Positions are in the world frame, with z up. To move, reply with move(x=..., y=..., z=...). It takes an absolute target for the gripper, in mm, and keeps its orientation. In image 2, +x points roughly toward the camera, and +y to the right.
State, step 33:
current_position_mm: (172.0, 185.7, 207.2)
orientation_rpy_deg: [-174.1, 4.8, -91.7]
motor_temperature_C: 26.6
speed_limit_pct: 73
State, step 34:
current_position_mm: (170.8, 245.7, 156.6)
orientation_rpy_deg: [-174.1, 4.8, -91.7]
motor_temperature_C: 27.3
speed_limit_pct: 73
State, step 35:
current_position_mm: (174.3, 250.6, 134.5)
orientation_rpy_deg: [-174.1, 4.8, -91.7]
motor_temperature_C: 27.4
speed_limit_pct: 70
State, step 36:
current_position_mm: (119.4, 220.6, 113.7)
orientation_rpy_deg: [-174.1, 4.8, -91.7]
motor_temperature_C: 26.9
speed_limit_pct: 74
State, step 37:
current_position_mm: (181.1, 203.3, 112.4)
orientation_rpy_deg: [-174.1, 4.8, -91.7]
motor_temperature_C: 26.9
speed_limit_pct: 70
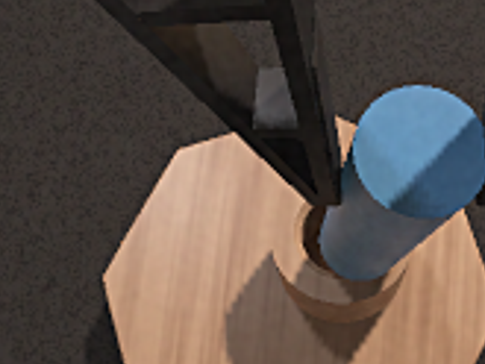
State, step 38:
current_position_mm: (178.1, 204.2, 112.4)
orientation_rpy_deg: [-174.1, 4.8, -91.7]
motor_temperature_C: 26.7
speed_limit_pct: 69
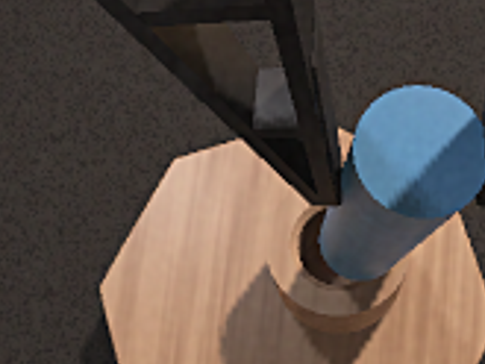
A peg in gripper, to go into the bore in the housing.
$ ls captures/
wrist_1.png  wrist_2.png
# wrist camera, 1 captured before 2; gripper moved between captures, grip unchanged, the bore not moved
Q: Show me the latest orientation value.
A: [-174.1, 4.8, -91.7]

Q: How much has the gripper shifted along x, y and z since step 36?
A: (58.7, -16.4, -1.3)

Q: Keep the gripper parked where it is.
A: move(x=178.1, y=204.2, z=112.4)

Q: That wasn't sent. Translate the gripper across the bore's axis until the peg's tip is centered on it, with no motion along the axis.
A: move(x=177.7, y=199.0, z=112.4)
